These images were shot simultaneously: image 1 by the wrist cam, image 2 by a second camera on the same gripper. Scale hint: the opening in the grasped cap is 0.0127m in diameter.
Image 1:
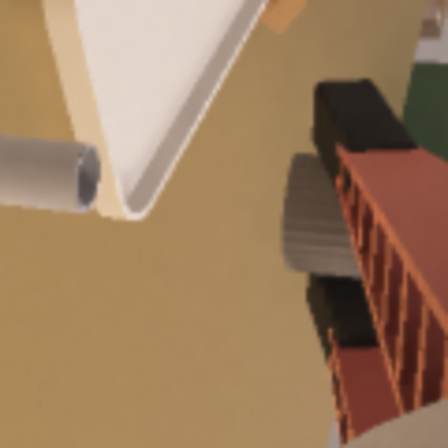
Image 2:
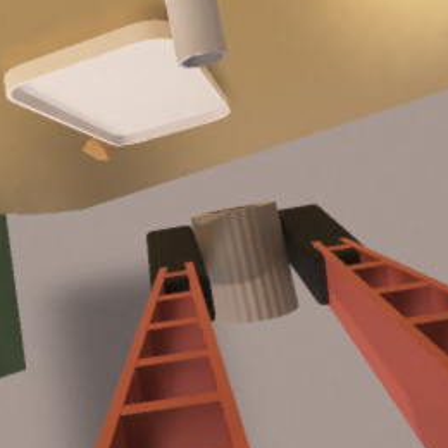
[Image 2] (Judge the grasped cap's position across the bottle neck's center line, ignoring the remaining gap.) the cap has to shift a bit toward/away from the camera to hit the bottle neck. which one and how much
away, 3 mm
